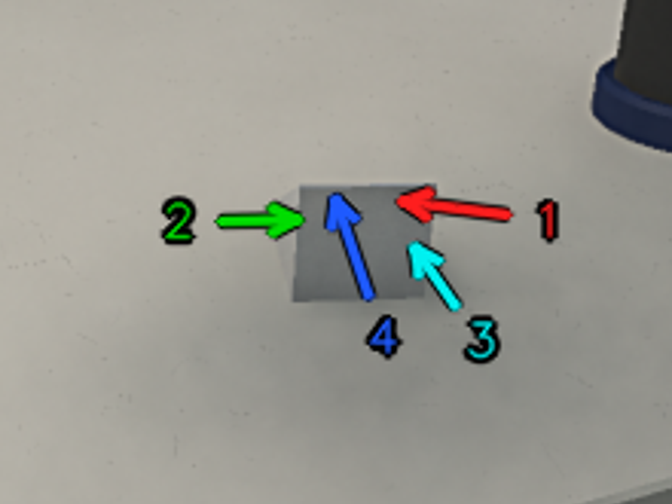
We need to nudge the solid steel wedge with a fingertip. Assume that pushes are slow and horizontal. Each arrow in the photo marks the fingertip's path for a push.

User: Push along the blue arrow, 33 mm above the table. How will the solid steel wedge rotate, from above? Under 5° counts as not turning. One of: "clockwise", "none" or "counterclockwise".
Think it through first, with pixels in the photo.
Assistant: The push goes from [368, 295] to [335, 199].
In the photo, it goes mostly up.
The center of mass is at [349, 230]. Projected to the push's height, it's at [352, 188].
The push's line passes left of the center of mass.
Pushing up, left of the center of mass, turns it clockwise.
Answer: clockwise
